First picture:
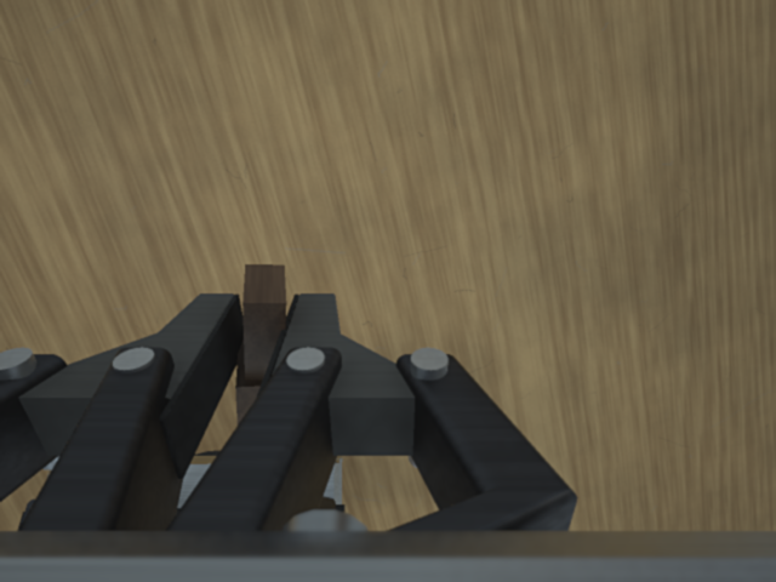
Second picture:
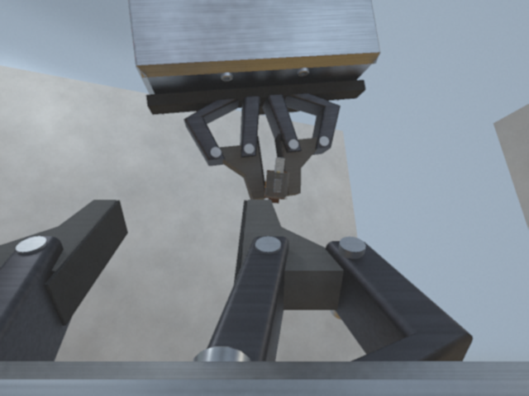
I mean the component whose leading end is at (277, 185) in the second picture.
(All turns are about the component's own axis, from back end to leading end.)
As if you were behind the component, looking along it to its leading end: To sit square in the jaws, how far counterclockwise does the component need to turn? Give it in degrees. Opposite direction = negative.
-12

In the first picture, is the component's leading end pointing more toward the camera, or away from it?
Away
